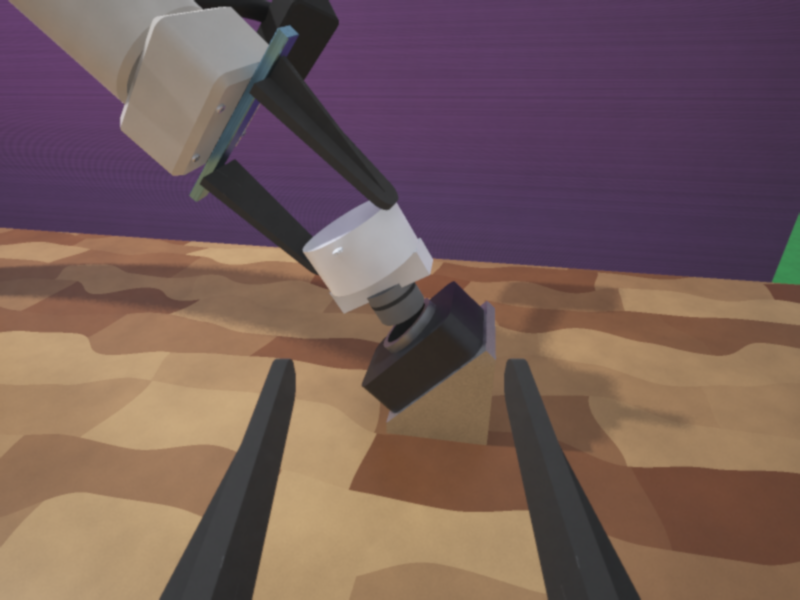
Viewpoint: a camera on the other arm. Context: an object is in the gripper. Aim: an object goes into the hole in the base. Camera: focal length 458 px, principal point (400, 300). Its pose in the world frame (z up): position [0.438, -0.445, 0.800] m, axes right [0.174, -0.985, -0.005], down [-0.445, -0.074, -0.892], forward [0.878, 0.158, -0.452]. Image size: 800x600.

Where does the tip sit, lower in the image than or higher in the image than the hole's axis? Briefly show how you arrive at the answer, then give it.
Tip at (403, 310), hole at (406, 322)
Gap along the axis ≈ 6.0 mm
Pushed straight in, it lands at (410, 317)
Its miss has a component of 6.5 px toward the top of the picture
Scale that way ≈ 1.66 px/mm
Offset = 6.5 / 1.66 = 3.9 mm
=> higher
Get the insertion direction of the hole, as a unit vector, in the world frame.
[0.00, -0.73, -0.69]
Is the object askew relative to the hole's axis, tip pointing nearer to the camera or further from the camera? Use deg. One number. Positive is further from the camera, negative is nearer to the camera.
11
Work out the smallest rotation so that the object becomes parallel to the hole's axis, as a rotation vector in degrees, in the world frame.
[-17, 2, -2]
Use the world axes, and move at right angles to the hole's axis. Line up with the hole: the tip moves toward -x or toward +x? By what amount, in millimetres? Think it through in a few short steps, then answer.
Move toward the bottom of the picture ≈ 3.9 mm, along [-0.46, 0.61, -0.64]
Move further from the camera ≈ 0.1 mm, along [0.89, 0.32, -0.34]
x: 3.9 × -0.46 + 0.1 × 0.89 = -1.7 mm
=> -x, 1.7 mm
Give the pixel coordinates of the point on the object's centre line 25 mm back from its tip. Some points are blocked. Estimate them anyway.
(382, 277)
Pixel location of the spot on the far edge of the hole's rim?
(401, 318)
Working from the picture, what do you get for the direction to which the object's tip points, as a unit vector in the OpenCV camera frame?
[0.50, 0.79, 0.36]
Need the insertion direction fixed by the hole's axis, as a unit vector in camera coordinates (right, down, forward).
[0.72, 0.67, 0.20]
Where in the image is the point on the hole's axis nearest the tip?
(398, 315)
